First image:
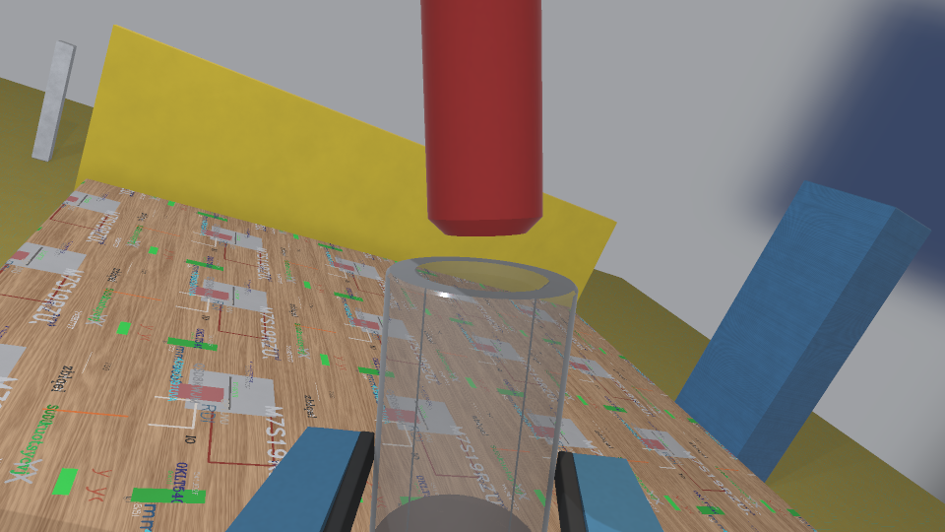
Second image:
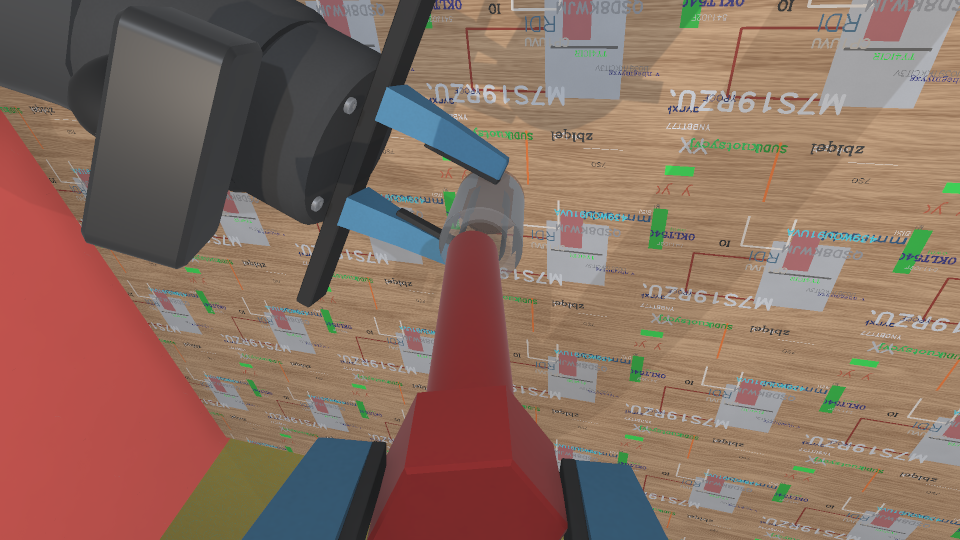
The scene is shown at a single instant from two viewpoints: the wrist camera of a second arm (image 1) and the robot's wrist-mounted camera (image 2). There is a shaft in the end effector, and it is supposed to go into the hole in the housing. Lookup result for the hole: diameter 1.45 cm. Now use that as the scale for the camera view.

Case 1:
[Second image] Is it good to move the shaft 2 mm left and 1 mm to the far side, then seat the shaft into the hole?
Not yet. That move goes the wrong way. Tilt the shaft's rear end 4° left and 6° to the far side, pivoting on its tip. Move the shaft 2 mm right and 1 mm to the far side. Then push it straight in.
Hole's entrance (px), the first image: (482, 274)
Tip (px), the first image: (485, 233)
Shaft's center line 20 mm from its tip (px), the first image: (482, 64)
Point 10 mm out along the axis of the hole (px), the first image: (489, 196)
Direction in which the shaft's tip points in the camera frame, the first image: [0.02, 0.99, 0.12]
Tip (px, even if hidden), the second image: (472, 252)
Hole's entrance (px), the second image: (480, 247)
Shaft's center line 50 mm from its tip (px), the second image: (471, 339)
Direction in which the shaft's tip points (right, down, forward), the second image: [-0.01, -0.35, 0.94]
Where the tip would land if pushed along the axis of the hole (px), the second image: (474, 244)
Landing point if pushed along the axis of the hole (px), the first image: (481, 277)
